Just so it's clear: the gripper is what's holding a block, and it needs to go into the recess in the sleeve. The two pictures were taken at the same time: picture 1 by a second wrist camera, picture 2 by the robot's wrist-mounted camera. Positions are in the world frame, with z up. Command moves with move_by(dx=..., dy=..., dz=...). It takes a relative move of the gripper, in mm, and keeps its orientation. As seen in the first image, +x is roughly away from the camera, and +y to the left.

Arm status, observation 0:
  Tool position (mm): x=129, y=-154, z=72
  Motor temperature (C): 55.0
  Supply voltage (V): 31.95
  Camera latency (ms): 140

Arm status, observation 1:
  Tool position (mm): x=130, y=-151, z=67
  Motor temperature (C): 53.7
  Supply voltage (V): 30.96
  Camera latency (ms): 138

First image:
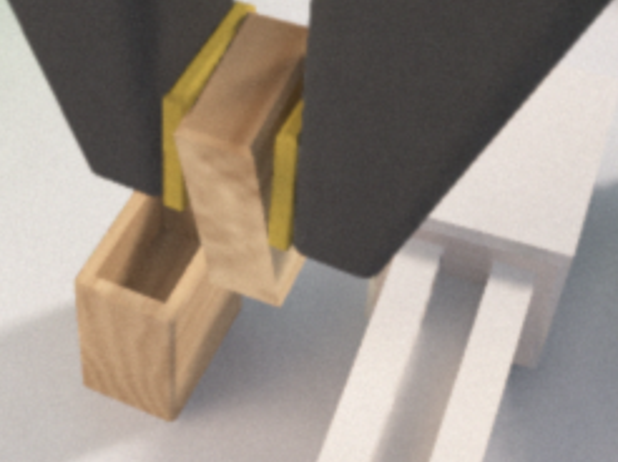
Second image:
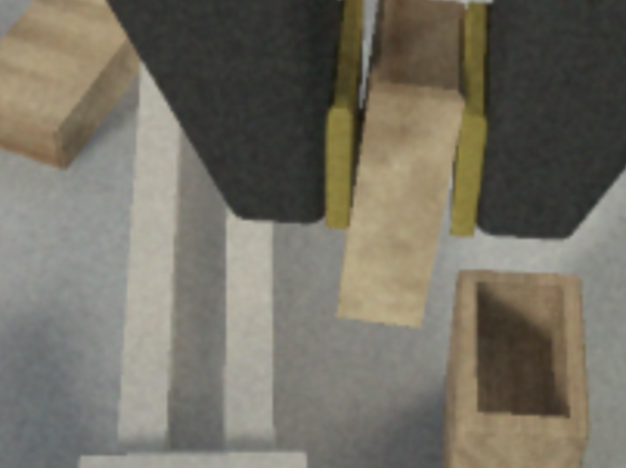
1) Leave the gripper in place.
move_by(dx=0, dy=0, dz=0)

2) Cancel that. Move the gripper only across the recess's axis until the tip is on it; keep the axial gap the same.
move_by(dx=8, dy=12, dz=0)
